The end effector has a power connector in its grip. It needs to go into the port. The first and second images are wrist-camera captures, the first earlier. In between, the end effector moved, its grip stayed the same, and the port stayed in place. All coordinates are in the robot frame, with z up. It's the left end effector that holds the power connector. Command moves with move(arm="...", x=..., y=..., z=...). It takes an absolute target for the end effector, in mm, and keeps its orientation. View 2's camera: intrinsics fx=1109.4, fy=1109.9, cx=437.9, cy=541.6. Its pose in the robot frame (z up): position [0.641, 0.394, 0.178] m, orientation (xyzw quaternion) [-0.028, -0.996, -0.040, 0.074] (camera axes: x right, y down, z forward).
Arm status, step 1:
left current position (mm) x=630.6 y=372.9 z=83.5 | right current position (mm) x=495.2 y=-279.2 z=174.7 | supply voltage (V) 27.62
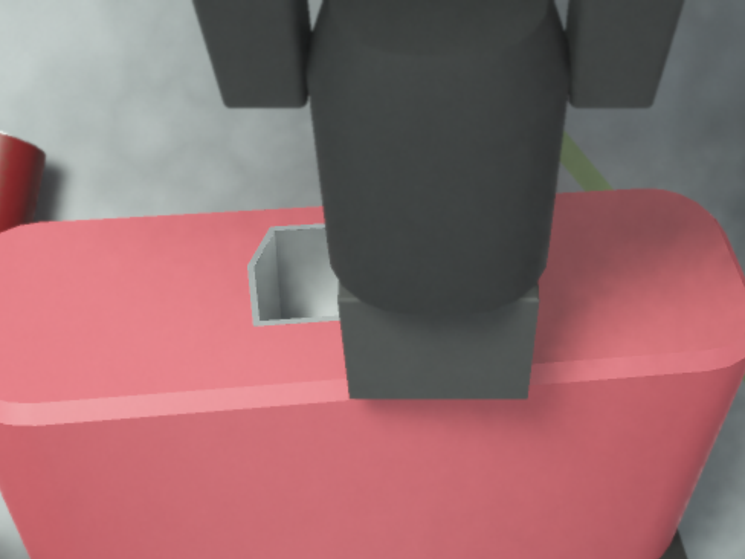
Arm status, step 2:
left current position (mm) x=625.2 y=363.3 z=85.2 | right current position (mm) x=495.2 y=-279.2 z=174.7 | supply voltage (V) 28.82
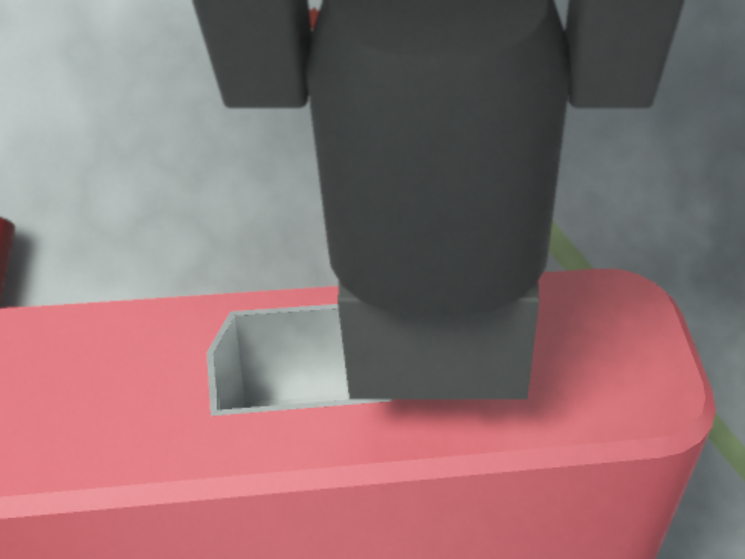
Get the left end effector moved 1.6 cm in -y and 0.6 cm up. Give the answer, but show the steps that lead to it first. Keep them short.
Now at x=625.2 y=363.3 z=85.2
Move by x=0.0 y=-16.0 z=6.0
x: 625.2 + 0.0 = 625.2
y: 363.3 - 16.0 = 347.3
z: 85.2 + 6.0 = 91.2
Final answer: move(arm="left", x=625.2, y=347.3, z=91.2)
